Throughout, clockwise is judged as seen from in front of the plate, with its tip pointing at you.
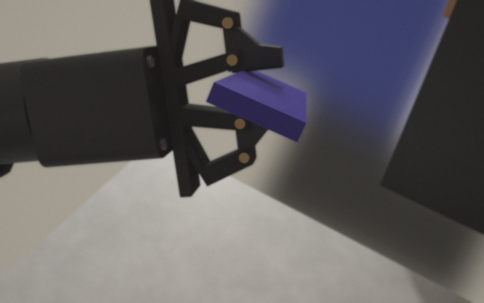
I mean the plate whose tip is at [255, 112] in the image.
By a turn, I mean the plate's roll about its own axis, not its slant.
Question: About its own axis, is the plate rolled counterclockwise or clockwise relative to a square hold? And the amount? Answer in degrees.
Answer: Clockwise, 30°
